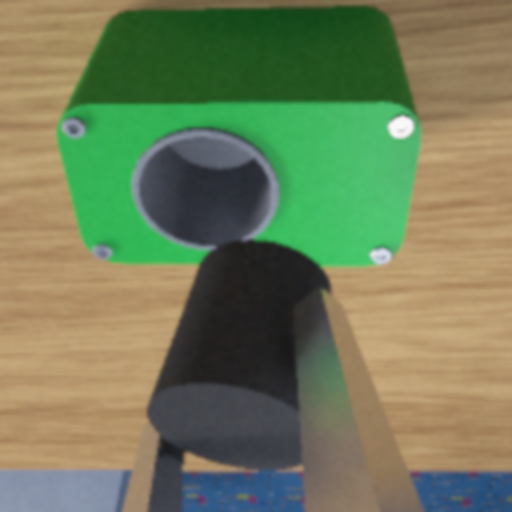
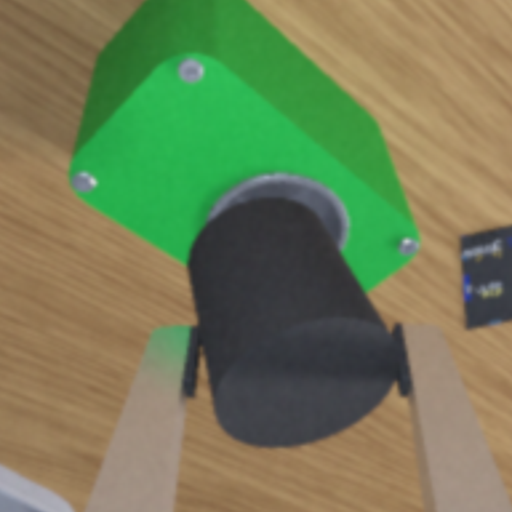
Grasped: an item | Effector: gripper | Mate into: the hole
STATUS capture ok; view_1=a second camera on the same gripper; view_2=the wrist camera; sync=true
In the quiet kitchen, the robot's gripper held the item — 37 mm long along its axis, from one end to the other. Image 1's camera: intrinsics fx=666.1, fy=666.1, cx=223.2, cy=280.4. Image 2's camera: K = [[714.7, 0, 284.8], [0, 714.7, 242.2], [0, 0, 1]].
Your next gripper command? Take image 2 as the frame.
Tilt the item's back end 11° left, pivoting on its leading end. Shift the item 5.0 mm right and 16.4 mm away from the camera. Then slide it straight in.
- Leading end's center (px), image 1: (263, 285)
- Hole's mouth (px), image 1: (205, 195)
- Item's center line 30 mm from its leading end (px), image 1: (239, 398)
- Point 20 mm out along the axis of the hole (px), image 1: (197, 246)
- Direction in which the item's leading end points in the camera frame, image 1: [0.20, -0.77, 0.61]
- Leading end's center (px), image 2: (258, 255)
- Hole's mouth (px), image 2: (277, 235)
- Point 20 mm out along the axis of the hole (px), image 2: (284, 288)
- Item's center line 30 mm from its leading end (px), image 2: (298, 357)
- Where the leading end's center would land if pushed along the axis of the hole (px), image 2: (252, 187)
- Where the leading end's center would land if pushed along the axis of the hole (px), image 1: (266, 217)
